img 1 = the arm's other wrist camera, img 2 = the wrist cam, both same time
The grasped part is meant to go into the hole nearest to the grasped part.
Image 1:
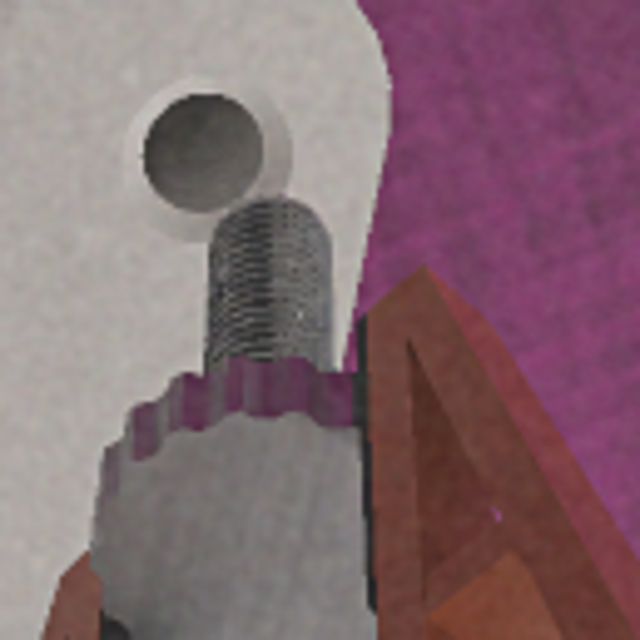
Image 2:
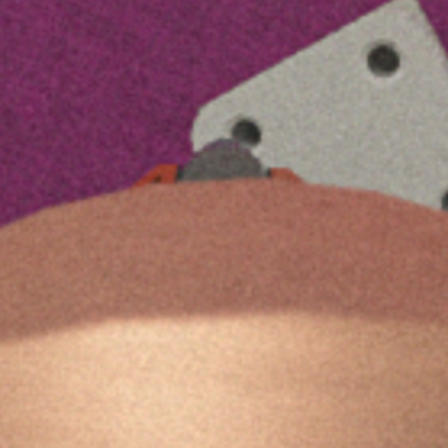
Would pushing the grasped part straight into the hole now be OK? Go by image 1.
No. Swing the grasped part's back end 12 deg to the right and 12 deg toward the top of the picture, pivoting on its tip. Then guide it straight in.
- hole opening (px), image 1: [207, 160]
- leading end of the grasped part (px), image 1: [270, 246]
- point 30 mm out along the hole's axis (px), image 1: [297, 299]
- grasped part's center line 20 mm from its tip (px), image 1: [269, 420]
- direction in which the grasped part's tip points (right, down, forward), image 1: [0.01, -0.60, 0.80]
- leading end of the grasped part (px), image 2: [222, 151]
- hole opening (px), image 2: [244, 136]
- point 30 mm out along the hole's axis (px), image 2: [213, 160]
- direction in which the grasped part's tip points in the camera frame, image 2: [0.00, -0.29, 0.96]
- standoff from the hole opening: 20.4 mm
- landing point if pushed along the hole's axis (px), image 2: [242, 136]
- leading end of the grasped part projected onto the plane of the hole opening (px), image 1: [212, 157]
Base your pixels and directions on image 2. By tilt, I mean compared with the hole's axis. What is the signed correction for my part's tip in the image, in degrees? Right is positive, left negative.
16°
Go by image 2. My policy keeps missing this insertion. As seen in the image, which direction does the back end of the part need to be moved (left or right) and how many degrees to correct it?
Left, 16 degrees
